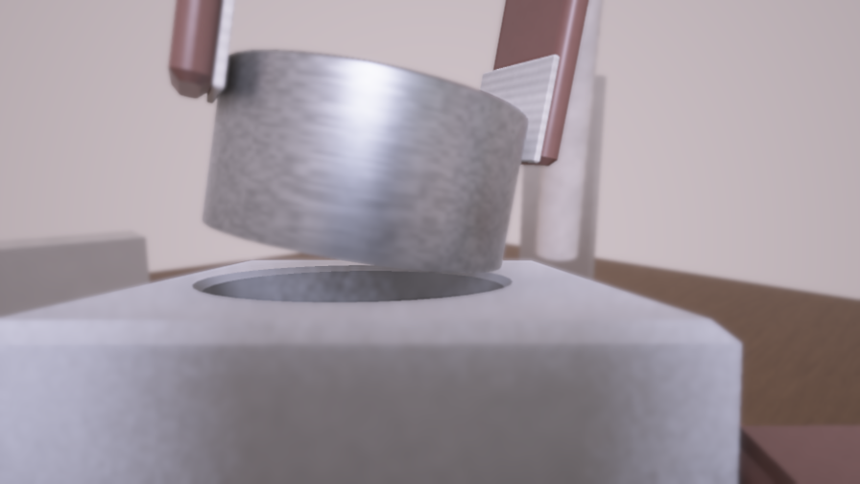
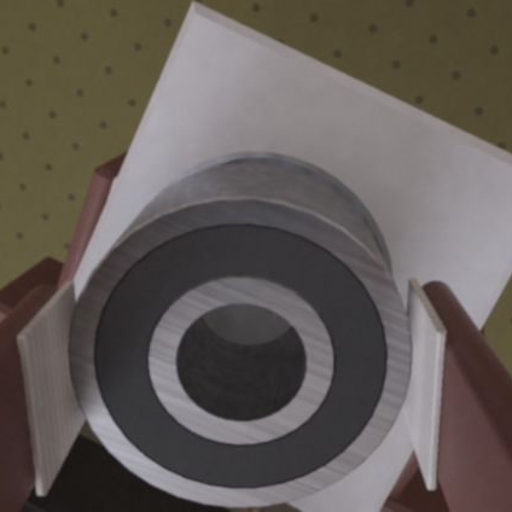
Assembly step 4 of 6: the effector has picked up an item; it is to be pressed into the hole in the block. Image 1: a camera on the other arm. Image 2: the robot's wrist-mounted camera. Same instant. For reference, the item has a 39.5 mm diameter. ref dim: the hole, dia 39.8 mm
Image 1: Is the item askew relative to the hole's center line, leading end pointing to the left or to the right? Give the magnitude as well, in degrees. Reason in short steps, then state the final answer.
Leading end at (358, 239)
10 mm back along its center line: (370, 166)
If it were straight, that would be at (358, 166)
The difference has a component of 11.6 px to the right
At about 7.42 px/mm, that's 11.6 / 7.42 = 1.6 mm
Its tail end leans asin(1.6 / 10) = 9° that way, so its leading end points to the left
=> Left, 9°
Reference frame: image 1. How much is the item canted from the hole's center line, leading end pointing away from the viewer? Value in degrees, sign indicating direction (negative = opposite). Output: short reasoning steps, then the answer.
If it were straight, the item would be seen about 88° from end-on
It's seen about 83° from end-on
Its tail end leans 88 - 83 = 5° toward the viewer, so its leading end points away from the viewer
=> 5
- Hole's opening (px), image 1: (359, 278)
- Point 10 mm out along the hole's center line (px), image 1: (359, 205)
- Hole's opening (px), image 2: (256, 288)
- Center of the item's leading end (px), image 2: (249, 297)
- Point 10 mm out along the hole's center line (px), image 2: (244, 306)
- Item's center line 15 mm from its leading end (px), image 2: (243, 347)
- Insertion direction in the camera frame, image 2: [0.10, -0.13, 0.99]
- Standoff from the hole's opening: 5.4 mm
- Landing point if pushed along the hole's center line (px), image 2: (255, 288)
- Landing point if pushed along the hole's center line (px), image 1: (358, 278)
